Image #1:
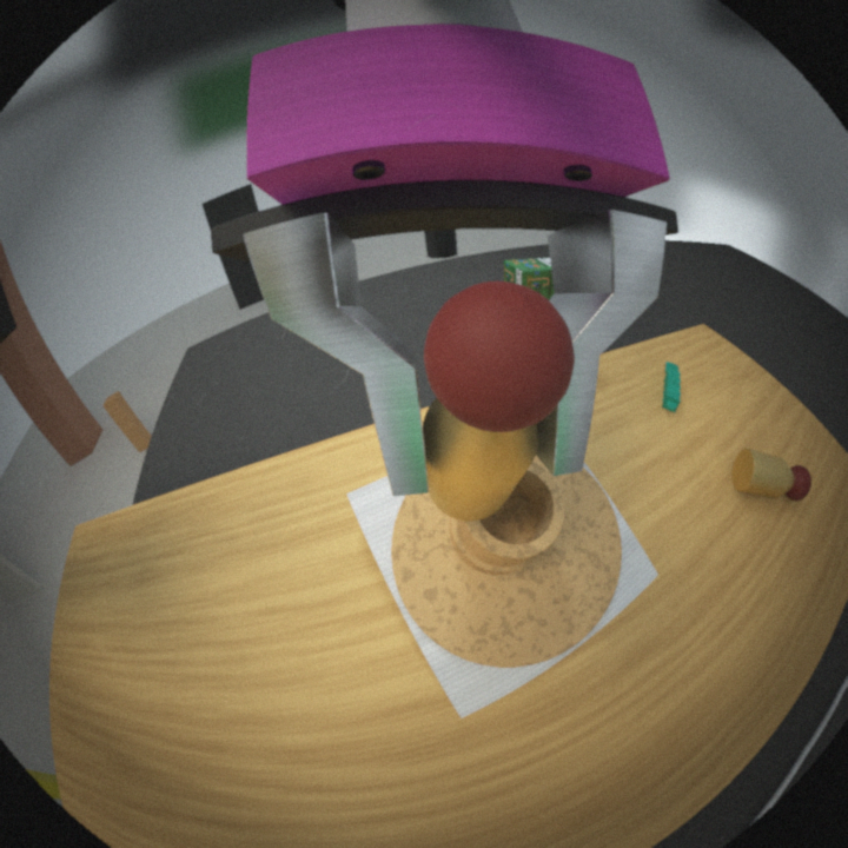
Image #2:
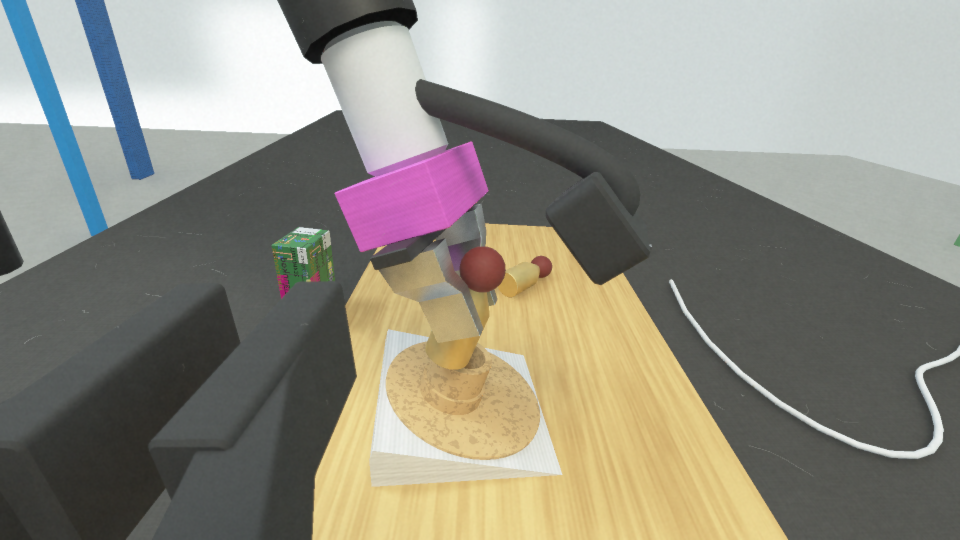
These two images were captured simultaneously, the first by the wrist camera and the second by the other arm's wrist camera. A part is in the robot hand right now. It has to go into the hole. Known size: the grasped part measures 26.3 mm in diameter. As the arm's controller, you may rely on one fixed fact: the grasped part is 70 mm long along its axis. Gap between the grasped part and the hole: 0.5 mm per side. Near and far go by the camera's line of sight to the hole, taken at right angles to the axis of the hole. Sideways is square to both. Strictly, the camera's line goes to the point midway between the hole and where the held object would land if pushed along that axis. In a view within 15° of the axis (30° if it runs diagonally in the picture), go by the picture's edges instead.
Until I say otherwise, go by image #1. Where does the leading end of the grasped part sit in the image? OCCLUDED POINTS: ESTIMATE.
(468, 480)
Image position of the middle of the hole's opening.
(516, 504)
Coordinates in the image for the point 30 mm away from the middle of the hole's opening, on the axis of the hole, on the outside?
(546, 466)
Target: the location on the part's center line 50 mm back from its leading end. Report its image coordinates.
(492, 386)
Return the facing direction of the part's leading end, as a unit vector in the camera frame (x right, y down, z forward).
[0.06, 0.48, 0.88]
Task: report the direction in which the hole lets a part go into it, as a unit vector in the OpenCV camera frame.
[0.02, 0.53, 0.85]
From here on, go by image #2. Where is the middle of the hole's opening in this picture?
(464, 353)
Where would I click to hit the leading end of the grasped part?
(447, 353)
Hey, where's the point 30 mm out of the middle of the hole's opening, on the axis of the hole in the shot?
(479, 313)
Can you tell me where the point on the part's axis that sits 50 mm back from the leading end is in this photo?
(477, 282)
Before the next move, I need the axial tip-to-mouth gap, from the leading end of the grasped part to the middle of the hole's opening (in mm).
7 mm
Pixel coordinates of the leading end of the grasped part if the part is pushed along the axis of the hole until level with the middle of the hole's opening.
(444, 362)
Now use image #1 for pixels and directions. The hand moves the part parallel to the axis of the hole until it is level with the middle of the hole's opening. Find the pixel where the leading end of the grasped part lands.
(465, 488)
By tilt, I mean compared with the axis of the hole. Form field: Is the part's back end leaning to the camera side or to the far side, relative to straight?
The back end leans 4.1° to the camera side.
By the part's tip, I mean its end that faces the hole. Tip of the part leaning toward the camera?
No
